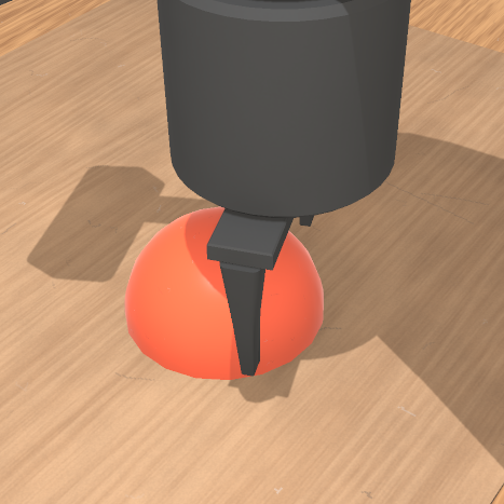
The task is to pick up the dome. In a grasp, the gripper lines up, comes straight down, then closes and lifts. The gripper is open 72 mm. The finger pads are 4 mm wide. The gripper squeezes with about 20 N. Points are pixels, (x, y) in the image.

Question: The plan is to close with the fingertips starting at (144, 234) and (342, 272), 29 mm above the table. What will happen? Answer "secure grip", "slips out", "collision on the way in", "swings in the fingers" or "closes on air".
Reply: slips out
